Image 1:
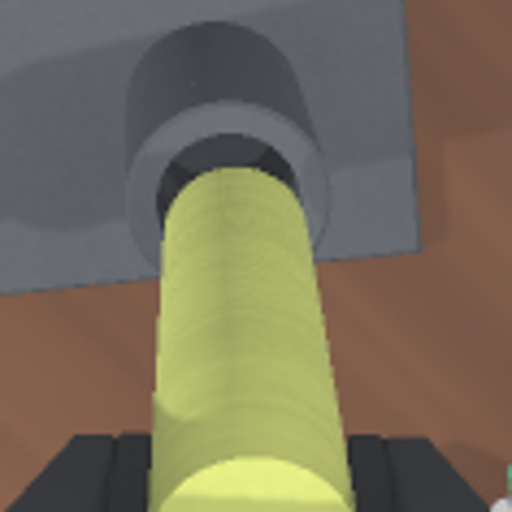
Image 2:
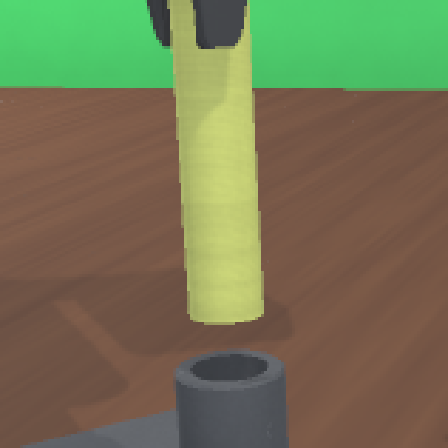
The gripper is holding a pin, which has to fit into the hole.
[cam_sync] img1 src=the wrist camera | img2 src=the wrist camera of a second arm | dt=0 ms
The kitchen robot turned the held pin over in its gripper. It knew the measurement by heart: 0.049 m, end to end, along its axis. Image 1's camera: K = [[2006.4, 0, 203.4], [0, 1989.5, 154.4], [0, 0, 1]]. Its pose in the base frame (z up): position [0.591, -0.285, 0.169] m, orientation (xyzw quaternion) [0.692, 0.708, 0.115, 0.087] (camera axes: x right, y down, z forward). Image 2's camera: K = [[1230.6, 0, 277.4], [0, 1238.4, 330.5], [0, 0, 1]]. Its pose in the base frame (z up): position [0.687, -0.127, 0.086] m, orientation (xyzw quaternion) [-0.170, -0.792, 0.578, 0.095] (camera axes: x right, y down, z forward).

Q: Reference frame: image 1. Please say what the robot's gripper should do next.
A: It's lined up and straight, so push it straight in.
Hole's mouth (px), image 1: [228, 202]
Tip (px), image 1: [235, 235]
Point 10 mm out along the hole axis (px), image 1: [235, 246]
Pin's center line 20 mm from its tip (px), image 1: [241, 336]
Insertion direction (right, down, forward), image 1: [-0.04, -0.28, 0.96]
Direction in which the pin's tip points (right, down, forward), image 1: [0.00, -0.27, 0.96]
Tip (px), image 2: [226, 313]
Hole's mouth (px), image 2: [229, 367]
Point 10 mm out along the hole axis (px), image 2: [225, 296]
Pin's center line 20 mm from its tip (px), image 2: [218, 164]
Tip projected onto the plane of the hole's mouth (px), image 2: [229, 367]
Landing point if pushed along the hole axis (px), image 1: [230, 202]
